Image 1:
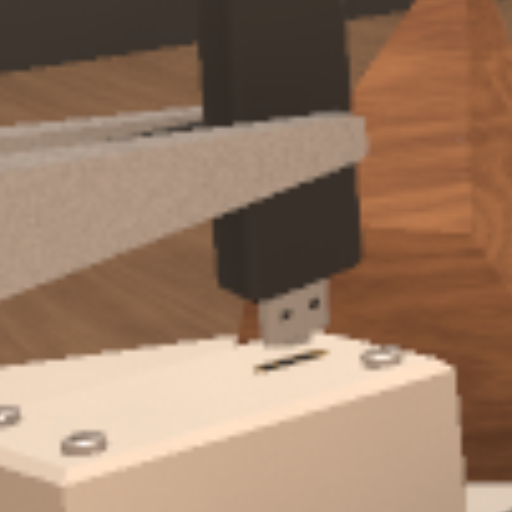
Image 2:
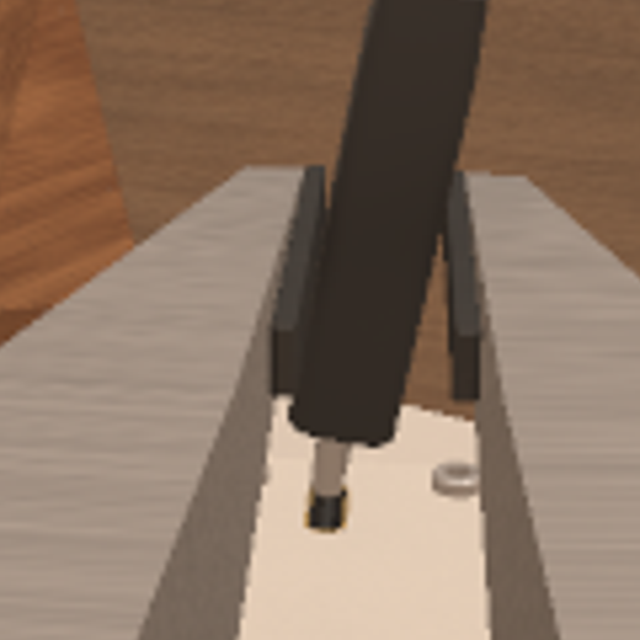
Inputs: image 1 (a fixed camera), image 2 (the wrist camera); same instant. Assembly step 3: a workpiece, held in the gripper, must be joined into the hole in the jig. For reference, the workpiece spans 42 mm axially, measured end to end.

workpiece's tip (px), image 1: (295, 334)
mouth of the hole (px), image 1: (290, 361)
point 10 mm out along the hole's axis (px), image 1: (283, 269)
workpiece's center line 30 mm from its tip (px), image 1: (275, 74)
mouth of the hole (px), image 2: (327, 507)
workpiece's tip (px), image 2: (327, 472)
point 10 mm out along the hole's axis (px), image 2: (328, 392)
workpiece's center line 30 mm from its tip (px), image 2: (401, 126)
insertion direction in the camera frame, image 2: [-0.04, 0.98, 0.19]
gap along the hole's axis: 3 mm
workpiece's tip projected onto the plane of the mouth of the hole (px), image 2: (327, 502)
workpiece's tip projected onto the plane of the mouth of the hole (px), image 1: (297, 359)

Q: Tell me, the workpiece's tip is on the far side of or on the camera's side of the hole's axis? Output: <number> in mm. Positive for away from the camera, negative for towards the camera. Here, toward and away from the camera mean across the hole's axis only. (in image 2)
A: 1

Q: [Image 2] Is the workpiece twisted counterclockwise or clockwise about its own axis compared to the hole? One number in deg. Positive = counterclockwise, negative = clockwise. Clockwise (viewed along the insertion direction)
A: 1

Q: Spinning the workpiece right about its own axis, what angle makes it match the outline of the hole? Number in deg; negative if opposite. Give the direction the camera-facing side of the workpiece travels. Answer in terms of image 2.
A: -1

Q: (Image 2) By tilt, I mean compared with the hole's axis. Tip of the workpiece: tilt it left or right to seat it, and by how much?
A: Right by 10°

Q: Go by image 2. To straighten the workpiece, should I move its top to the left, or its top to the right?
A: Top to the left

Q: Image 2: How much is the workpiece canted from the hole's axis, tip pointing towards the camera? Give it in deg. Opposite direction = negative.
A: -6

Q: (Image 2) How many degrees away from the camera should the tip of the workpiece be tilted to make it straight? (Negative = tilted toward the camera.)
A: -6°
